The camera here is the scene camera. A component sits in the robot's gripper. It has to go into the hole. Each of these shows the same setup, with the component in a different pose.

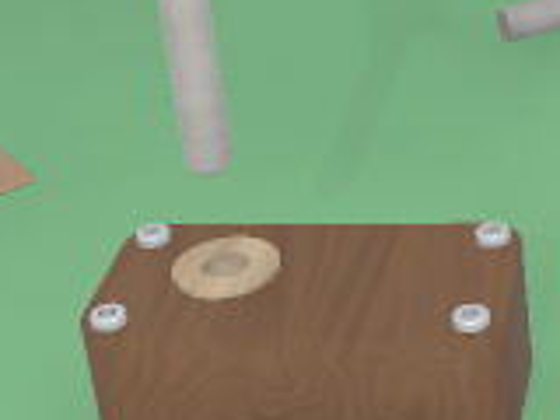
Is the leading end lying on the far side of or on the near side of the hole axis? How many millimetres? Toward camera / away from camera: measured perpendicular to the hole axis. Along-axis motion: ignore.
0.0 mm

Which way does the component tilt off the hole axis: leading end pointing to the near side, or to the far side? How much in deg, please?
0°
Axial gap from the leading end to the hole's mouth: 18.5 mm

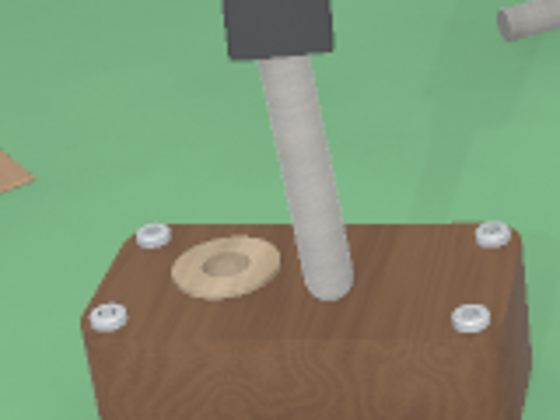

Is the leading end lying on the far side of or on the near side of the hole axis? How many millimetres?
Near side, 21.1 mm

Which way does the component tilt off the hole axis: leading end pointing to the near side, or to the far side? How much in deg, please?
Far side, 1°
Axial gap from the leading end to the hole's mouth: 2.8 mm

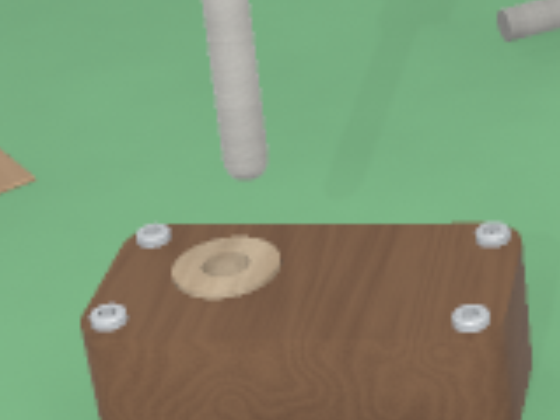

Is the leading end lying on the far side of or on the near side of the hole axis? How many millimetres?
Far side, 11.8 mm

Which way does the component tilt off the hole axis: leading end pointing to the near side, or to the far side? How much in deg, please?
Near side, 12°
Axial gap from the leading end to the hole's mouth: 9.9 mm

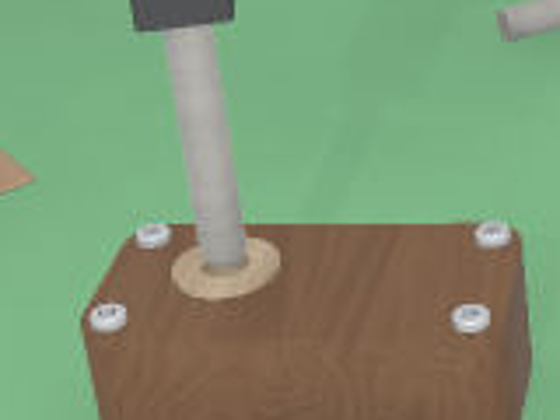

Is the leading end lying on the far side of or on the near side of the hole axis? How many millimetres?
0.0 mm

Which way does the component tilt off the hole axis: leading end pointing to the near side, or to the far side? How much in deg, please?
0°
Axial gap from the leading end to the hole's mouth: 0.1 mm

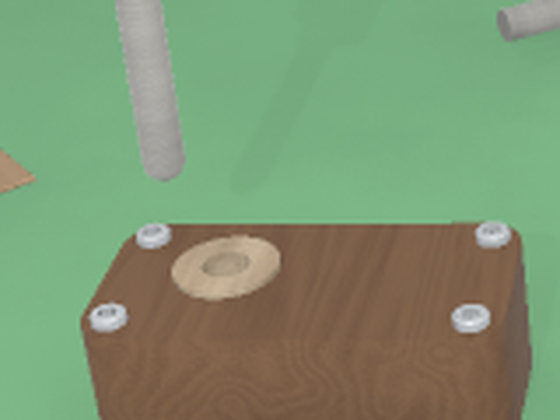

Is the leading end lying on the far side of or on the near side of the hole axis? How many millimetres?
Far side, 33.5 mm

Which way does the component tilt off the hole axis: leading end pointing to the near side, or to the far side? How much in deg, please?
Far side, 3°
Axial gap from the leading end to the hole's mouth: 1.9 mm

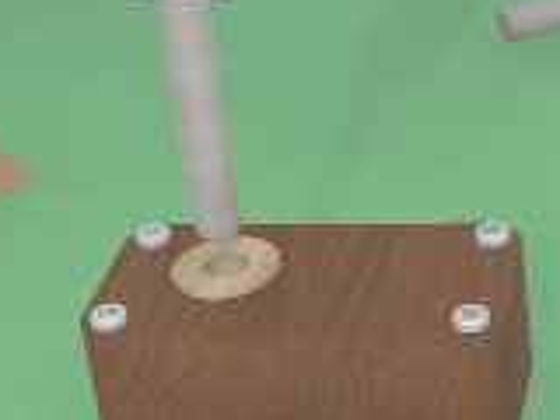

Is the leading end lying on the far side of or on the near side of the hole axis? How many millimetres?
0.0 mm

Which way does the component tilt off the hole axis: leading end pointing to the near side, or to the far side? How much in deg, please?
0°
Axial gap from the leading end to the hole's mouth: 5.4 mm

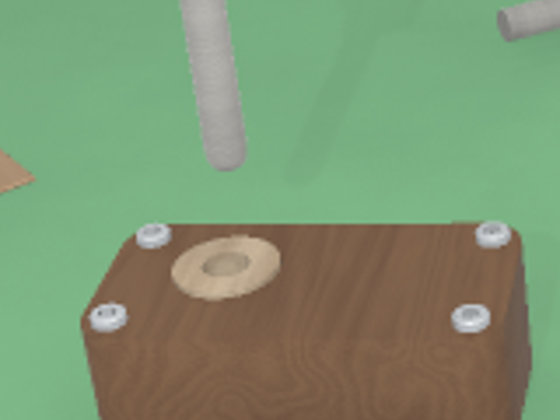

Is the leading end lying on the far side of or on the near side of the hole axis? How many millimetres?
Far side, 34.2 mm

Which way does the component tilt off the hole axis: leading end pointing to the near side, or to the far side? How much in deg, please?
0°
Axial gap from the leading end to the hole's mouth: 1.1 mm

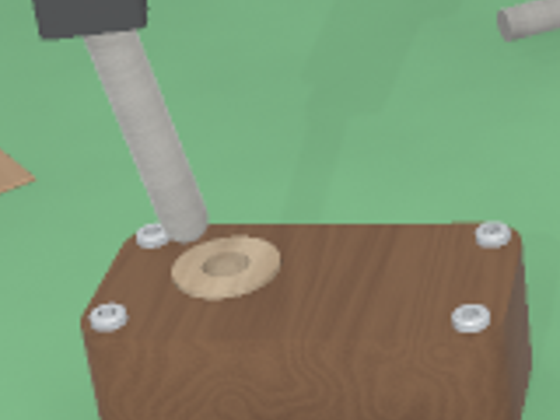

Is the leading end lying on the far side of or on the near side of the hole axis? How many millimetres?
Near side, 5.6 mm

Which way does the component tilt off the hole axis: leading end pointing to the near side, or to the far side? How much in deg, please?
Far side, 10°
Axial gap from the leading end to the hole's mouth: 10.1 mm
